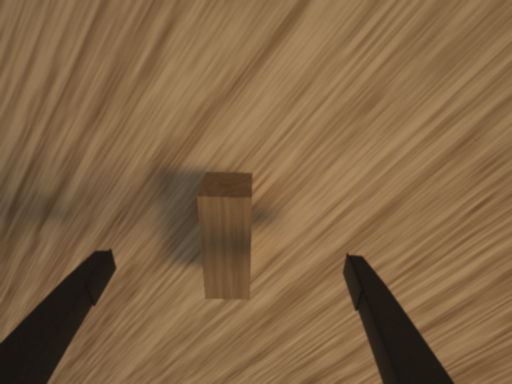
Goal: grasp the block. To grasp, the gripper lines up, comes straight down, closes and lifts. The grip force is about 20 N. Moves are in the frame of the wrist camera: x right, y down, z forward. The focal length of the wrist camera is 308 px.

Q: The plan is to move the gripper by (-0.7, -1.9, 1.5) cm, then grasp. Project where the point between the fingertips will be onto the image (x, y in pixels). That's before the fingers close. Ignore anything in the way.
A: (217, 212)

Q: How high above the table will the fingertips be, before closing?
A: 0.7 cm

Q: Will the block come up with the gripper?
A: Yes

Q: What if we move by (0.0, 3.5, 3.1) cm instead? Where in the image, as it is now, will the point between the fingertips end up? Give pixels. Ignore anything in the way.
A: (234, 315)

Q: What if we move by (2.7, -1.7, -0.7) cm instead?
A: (298, 222)

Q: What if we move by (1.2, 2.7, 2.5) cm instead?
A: (258, 304)

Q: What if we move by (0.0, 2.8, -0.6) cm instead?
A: (228, 335)

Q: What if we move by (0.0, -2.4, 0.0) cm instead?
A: (229, 202)

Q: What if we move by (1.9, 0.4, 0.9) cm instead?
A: (273, 264)

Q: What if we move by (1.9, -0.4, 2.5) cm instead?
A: (272, 241)
